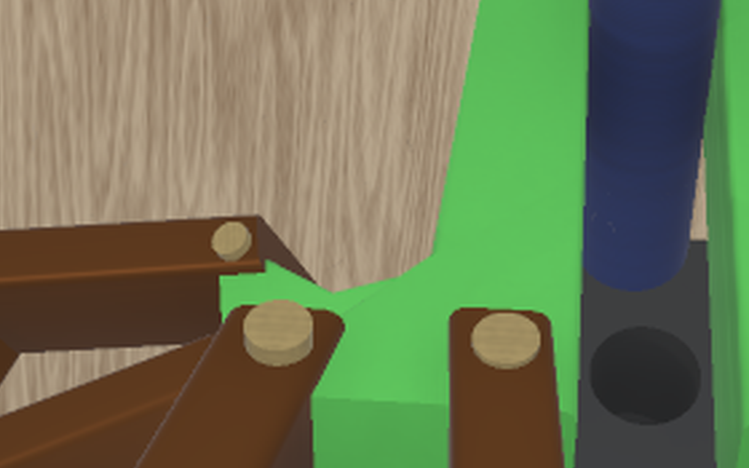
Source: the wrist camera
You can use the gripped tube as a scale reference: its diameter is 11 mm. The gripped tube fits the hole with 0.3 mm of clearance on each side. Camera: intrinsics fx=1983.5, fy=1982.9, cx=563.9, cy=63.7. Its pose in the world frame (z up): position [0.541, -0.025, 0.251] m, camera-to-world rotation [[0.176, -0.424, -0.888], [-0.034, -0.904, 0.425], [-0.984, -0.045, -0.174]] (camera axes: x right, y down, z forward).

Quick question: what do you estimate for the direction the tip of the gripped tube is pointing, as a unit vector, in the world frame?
[-0.96, -0.23, -0.14]

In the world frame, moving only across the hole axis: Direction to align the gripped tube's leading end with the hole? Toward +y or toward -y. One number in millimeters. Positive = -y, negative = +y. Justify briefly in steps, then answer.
Move to the right ≈ 3.6 mm, along [0.15, -0.21, -0.96]
Move further from the camera ≈ -3.7 mm, along [-0.21, 0.95, -0.24]
y: 3.6 × -0.21 + -3.7 × 0.95 = -4.3 mm
Final answer: 4.3

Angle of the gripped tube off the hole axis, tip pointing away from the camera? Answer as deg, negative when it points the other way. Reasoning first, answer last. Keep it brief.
Tip at x=631, y=243
30 mm back along its center line: x=649, y=48
If it were straight, that would be at x=663, y=47
The difference has a component of 2.9 px nearer to the camera
At about 8.99 px/mm, that's 2.9 / 8.99 = 0.3 mm
Its tail end leans asin(0.3 / 30) = 1° that way, so its tip points further from the camera
Final answer: 1

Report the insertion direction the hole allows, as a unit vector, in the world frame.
[-0.97, -0.23, -0.10]

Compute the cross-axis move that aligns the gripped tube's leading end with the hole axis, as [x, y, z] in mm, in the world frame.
[1.3, -4.3, -2.6]

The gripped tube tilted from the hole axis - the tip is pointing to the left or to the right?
right

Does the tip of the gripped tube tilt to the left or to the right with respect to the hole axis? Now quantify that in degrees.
2° right

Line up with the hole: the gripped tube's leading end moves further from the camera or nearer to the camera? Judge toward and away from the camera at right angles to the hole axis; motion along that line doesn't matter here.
nearer

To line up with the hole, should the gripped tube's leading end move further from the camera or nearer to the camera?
nearer
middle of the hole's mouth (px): x=645, y=375
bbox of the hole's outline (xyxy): [589, 326, 701, 425]
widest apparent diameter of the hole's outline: 113 px
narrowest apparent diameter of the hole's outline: 97 px
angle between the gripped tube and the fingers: 79°
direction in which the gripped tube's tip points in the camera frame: [-0.03, 0.62, 0.78]
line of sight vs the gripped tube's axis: 34°
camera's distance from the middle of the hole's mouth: 20.7 cm
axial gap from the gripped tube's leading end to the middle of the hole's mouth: 17.9 mm
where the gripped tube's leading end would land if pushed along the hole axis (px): x=616, y=338
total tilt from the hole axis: 2°
